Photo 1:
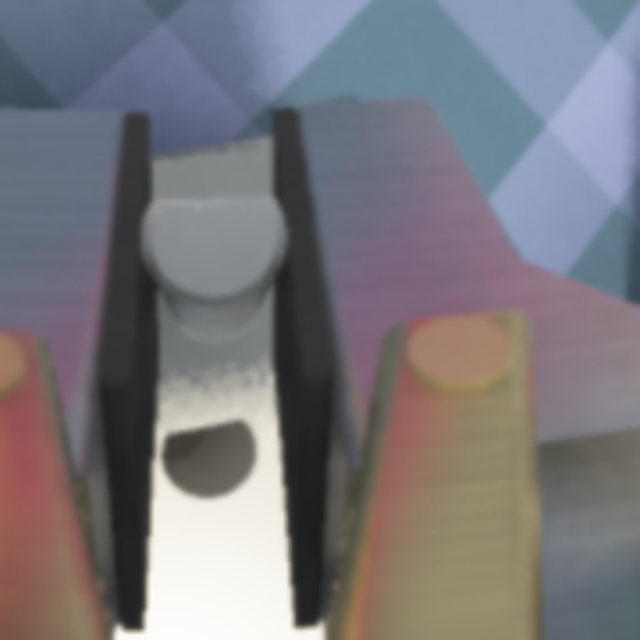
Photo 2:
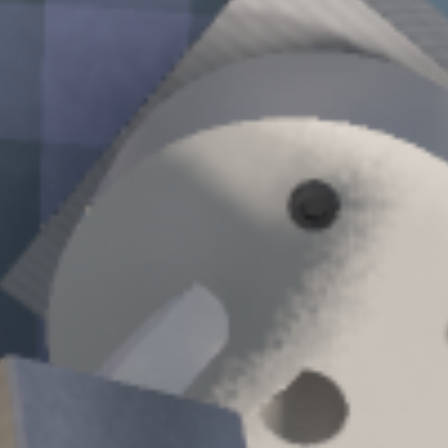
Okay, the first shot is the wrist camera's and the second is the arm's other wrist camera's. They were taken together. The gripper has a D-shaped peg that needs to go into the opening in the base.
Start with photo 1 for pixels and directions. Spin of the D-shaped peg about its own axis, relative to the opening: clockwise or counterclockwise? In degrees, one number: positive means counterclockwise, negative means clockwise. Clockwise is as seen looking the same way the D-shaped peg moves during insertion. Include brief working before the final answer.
Across its tip, its midline runs from [175, 301] to [254, 298]
Matched to the opening, that would run from [175, 306] to [254, 293]
So it's rolled about 9° clockwise
=> -9
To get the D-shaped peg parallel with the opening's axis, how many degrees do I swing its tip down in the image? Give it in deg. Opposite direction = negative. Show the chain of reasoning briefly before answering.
Tip at [214, 300]
30 mm back along its center line: [214, 262]
If it were straight, that would be at [335, 327]
The difference has a component of 70.0 px up in the image
At about 15.15 px/mm, that's 70.0 / 15.15 = 4.6 mm
Its back end leans asin(4.6 / 30) = 9° that way, so its tip points down in the image
=> -9
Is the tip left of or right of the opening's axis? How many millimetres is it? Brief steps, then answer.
Tip at [214, 300], opening at [209, 453]
Gap along the axis ≈ 2.0 mm
Pushed straight in, it lands at [208, 298]
Its miss has a component of 0.3 px left
Scale that way ≈ 11.39 px/mm
Offset = 0.3 / 11.39 = 0.0 mm
=> 0.0 mm
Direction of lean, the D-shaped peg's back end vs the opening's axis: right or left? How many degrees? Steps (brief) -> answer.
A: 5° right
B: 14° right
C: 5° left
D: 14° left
Tip at [214, 300]
30 mm back along its center line: [214, 262]
If it were straight, that would be at [335, 327]
The difference has a component of 114.6 px left
At about 15.31 px/mm, that's 114.6 / 15.31 = 7.5 mm
Its back end leans asin(7.5 / 30) = 14° that way, so its tip points right
=> D
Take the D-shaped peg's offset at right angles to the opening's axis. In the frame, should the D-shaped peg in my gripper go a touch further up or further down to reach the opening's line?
down
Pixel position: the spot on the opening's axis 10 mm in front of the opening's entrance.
[241, 474]
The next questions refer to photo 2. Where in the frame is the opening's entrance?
[301, 408]
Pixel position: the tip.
[192, 314]
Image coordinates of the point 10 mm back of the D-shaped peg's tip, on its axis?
[139, 373]
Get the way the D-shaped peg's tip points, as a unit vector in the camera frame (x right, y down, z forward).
[0.48, -0.58, 0.66]
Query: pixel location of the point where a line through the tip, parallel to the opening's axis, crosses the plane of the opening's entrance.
[196, 303]
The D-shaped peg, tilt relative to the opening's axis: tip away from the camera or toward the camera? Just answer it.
Toward
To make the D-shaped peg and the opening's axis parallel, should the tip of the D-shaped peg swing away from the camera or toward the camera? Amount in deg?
Away, 7°
